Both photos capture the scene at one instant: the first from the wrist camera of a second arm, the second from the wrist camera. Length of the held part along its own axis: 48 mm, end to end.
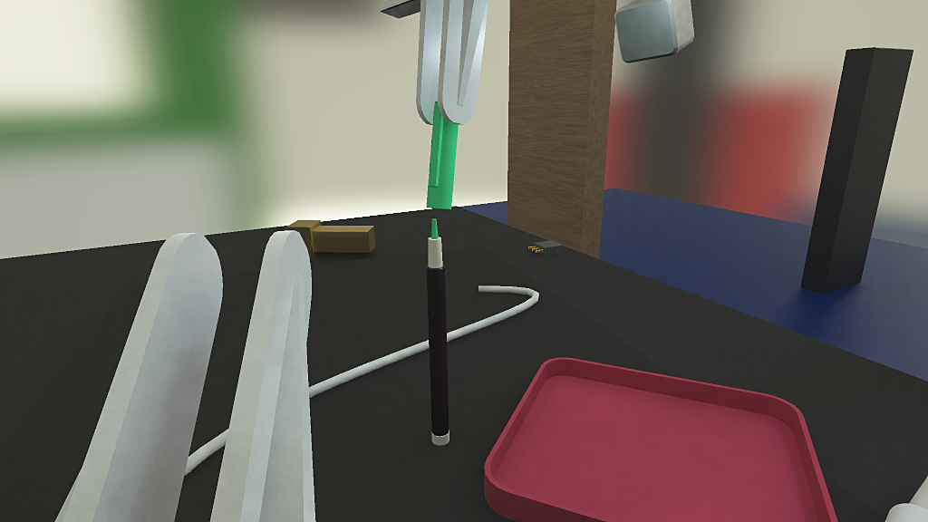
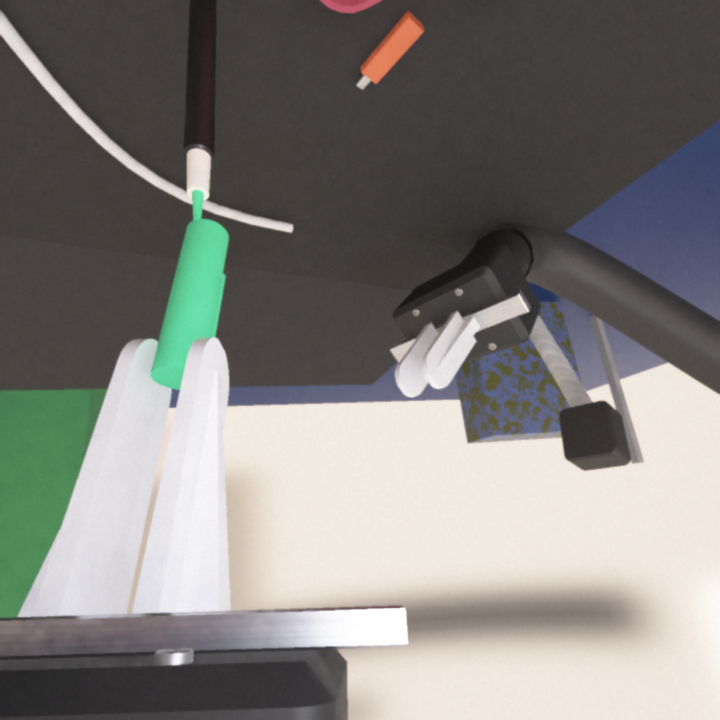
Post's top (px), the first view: (434, 219)
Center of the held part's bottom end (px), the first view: (438, 208)
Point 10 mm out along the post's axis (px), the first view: (433, 198)
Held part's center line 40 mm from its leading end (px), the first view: (445, 121)
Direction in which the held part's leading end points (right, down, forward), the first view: [-0.09, 0.99, 0.11]
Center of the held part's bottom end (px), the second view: (208, 234)
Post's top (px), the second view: (197, 219)
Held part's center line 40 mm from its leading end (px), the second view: (183, 349)
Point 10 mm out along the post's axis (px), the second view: (196, 248)
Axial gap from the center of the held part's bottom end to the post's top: 6 mm
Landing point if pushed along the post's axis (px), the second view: (208, 218)
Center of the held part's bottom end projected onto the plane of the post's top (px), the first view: (439, 220)
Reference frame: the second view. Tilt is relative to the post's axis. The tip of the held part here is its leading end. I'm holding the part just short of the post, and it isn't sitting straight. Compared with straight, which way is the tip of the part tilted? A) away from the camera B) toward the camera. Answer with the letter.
A
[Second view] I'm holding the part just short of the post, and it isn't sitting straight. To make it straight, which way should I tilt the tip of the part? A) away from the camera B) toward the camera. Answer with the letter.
B
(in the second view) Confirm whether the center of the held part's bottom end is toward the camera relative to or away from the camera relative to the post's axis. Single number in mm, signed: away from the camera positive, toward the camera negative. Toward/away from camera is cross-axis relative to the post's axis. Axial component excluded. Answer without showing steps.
-1
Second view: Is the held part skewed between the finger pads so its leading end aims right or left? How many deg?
0°
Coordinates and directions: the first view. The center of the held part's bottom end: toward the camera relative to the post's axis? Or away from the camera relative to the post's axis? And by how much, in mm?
Toward, 2 mm
